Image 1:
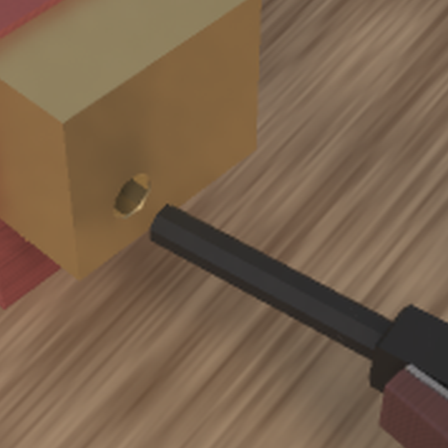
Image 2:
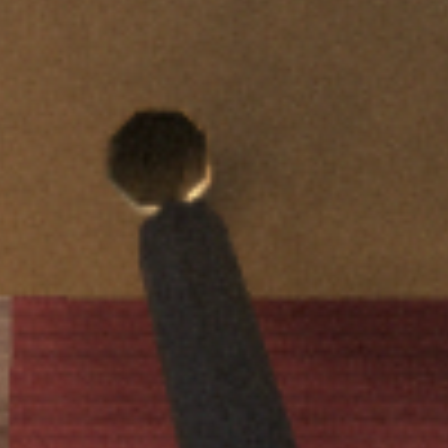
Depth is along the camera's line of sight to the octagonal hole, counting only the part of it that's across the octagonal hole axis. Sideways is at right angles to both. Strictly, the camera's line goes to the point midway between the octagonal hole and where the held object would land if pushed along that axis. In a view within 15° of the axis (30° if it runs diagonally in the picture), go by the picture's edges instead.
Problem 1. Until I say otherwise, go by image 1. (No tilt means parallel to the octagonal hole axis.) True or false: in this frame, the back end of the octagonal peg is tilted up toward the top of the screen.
True
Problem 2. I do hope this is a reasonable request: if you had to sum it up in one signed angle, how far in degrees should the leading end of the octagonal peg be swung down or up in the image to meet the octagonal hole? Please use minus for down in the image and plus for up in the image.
+7°
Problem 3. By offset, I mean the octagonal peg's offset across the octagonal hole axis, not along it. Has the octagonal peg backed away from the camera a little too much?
Yes
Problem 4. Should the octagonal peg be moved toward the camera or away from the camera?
toward the camera
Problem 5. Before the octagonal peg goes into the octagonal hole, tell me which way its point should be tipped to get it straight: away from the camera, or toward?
Away
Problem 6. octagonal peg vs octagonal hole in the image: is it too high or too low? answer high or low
low
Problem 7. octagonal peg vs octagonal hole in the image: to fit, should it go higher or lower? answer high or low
high
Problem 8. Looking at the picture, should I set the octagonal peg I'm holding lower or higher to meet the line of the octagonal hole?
higher
